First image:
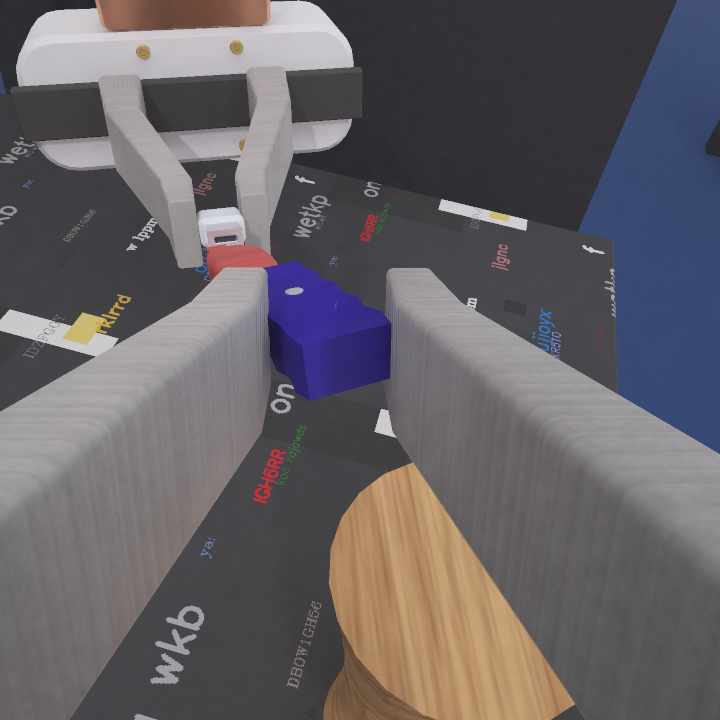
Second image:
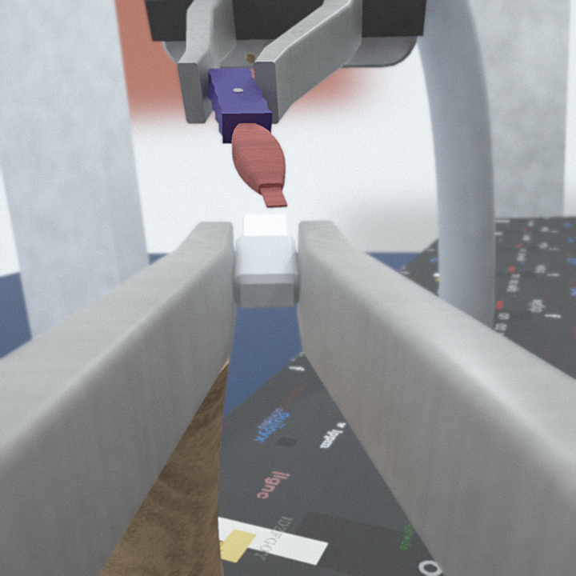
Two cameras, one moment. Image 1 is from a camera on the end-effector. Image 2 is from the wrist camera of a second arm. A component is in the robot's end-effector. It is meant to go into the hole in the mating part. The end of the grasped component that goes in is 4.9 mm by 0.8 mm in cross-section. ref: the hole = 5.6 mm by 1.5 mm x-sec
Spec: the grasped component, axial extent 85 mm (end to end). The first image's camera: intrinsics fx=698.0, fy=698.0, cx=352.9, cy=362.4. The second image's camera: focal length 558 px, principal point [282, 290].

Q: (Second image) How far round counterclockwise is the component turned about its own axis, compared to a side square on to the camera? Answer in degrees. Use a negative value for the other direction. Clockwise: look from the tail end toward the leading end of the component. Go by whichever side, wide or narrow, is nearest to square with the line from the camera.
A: 22
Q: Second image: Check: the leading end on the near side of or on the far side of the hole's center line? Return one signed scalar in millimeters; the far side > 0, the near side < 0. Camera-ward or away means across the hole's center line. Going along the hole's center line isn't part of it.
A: 0.2
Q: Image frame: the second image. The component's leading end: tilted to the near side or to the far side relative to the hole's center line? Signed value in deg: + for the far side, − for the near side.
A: 1
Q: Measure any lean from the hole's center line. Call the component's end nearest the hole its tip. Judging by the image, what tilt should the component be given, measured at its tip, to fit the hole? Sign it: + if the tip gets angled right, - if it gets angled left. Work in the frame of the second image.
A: -9°
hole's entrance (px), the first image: [225, 239]
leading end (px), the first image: [215, 247]
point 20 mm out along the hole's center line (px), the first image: [232, 257]
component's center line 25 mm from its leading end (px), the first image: [241, 269]
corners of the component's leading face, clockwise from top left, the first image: [204, 247], [224, 243], [225, 247], [205, 251]
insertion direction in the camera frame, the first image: [-0.24, -0.36, 0.90]
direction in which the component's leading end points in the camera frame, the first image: [-0.39, -0.33, 0.86]
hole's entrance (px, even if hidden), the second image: [264, 224]
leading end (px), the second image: [277, 206]
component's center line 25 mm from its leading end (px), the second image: [258, 157]
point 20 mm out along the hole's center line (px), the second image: [262, 180]
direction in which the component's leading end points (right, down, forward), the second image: [0.20, 0.62, -0.76]
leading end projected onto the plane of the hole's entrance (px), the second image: [278, 224]
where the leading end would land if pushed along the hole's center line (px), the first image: [213, 240]
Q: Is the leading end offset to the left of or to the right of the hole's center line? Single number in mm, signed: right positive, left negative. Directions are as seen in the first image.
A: -3.0
